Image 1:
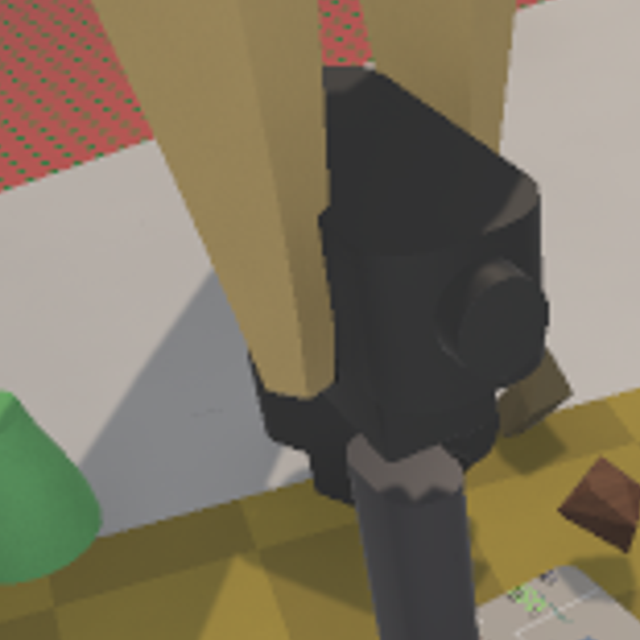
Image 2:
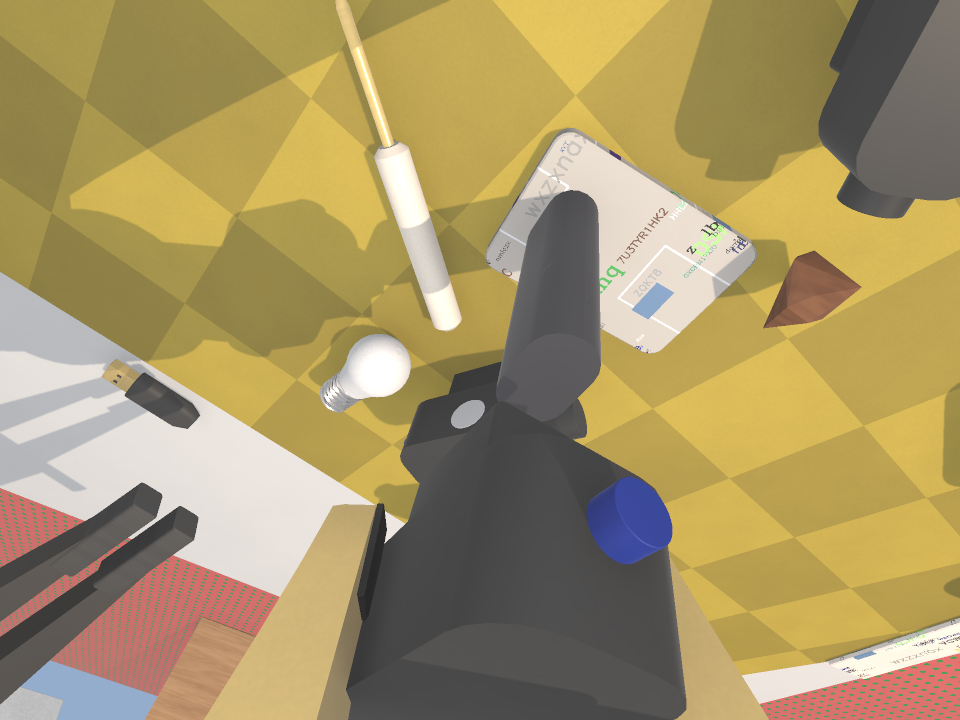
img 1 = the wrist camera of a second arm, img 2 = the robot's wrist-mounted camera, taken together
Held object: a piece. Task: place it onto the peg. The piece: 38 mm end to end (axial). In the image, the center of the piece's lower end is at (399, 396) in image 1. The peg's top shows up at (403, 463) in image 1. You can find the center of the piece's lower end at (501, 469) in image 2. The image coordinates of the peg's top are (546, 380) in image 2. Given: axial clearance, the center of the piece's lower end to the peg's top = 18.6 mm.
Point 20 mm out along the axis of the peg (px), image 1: (389, 360)
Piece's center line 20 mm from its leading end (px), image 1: (383, 277)
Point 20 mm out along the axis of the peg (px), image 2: (537, 460)
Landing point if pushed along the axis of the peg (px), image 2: (513, 396)
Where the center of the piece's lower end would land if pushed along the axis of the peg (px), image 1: (412, 491)
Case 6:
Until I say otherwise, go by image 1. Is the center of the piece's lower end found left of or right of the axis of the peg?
Right
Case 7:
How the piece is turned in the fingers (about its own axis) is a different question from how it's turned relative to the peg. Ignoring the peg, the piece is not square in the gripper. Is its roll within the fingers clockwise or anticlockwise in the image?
Clockwise
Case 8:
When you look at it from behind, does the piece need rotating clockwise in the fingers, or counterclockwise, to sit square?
counterclockwise
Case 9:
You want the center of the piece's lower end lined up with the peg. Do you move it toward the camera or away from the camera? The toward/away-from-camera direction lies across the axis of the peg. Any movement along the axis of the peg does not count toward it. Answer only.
Away
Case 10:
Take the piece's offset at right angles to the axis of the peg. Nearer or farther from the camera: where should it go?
farther
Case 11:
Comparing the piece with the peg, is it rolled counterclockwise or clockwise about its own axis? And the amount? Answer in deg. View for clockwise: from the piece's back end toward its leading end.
3 deg clockwise
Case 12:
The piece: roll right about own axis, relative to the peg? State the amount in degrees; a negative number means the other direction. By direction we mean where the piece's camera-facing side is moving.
-3
